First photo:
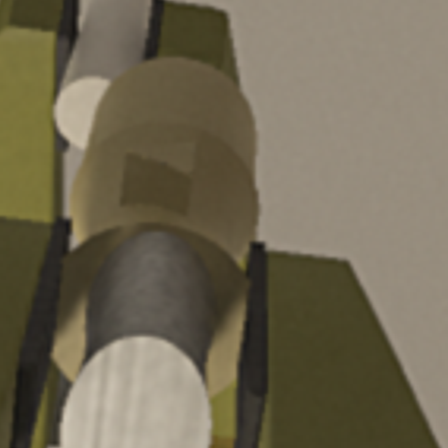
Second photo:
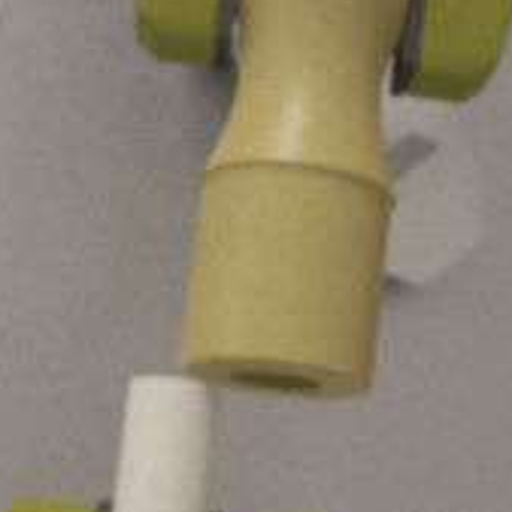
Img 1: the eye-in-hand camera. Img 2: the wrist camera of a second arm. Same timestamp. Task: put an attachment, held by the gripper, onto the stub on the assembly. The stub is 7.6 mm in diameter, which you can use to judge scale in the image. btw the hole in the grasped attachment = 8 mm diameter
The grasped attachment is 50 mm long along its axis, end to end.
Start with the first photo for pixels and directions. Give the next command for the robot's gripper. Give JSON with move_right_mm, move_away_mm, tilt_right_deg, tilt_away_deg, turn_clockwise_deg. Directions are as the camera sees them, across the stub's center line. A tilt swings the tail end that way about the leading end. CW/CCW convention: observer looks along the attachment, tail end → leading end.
{"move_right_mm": -8.0, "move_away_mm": 0.3, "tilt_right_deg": 0, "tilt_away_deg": -1, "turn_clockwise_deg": 0}
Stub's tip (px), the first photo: (94, 114)
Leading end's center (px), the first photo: (174, 133)
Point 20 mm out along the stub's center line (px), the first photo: (70, 204)
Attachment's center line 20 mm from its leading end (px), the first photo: (162, 229)
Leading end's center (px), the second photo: (275, 381)
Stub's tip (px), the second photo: (177, 386)
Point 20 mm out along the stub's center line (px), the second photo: (206, 156)
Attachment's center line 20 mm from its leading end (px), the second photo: (303, 150)
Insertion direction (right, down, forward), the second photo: [-0.12, 0.98, -0.17]
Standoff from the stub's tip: 0.001 m
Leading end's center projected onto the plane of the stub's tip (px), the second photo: (273, 398)
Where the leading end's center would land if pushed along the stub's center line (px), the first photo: (175, 127)
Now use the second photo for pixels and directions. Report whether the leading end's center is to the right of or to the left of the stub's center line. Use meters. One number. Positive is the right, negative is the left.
0.008
